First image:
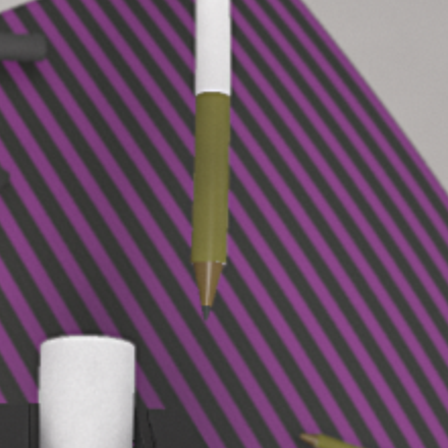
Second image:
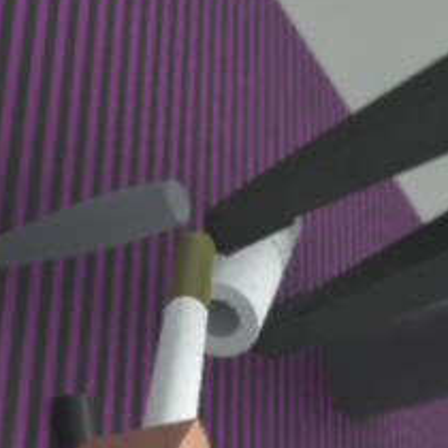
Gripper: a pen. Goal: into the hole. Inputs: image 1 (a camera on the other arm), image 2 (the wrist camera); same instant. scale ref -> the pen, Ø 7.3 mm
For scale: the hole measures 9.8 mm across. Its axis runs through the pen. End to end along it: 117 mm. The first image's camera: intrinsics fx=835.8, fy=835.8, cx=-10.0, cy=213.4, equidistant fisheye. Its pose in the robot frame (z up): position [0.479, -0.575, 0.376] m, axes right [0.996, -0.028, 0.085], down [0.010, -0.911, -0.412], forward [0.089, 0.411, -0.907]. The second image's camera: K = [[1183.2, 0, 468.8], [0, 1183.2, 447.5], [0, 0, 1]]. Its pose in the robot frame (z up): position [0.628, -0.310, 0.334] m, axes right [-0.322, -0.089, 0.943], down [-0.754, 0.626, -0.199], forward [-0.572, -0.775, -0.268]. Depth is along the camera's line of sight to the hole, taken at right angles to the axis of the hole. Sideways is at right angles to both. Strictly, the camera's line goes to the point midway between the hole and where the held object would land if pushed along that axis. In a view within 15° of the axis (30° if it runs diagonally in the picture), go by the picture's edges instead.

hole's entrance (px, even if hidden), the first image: (87, 345)
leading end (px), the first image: (205, 320)
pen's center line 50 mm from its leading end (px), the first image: (212, 82)
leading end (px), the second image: (199, 230)
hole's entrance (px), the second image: (217, 320)
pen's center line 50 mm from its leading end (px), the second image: (185, 322)
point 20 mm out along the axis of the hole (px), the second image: (196, 363)
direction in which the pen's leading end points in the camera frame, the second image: [-0.15, -0.49, 0.86]
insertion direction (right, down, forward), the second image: [0.04, -0.55, 0.83]
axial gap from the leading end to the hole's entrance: 4.8 mm
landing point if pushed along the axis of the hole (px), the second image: (204, 221)
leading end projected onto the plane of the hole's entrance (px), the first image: (205, 343)
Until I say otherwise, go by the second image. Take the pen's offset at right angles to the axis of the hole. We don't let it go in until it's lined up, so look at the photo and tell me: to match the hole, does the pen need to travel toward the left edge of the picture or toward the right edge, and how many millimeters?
Toward the right edge, 12.2 mm
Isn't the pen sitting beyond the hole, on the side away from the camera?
No
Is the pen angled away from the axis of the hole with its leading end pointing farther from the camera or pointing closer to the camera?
farther
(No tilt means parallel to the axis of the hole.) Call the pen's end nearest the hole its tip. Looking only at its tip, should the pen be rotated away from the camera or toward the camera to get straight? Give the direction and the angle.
Toward the camera, 9.0°
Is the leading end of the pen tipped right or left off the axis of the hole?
left
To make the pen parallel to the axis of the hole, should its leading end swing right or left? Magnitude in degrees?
right, 7.1 deg
